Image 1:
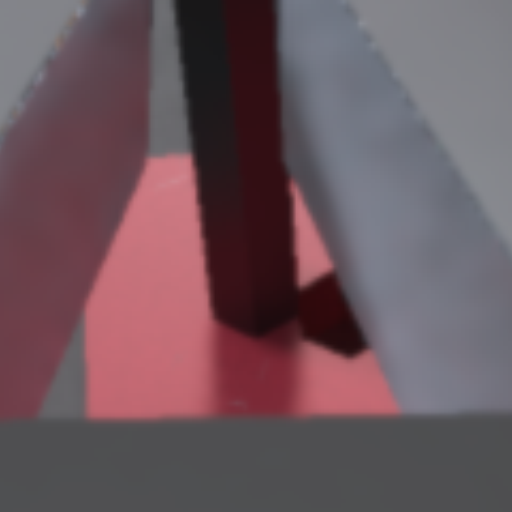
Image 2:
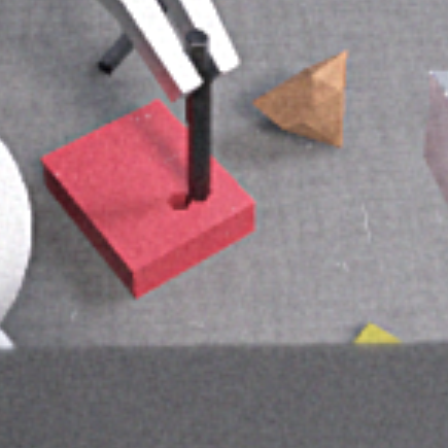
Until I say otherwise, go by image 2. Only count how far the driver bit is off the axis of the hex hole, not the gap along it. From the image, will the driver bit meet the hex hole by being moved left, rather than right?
Yes
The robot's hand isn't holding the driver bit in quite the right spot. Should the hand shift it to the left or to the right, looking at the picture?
It should shift it to the left.
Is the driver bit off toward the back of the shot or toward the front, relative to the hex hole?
Toward the back
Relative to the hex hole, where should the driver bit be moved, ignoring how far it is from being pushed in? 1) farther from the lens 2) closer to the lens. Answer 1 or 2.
2
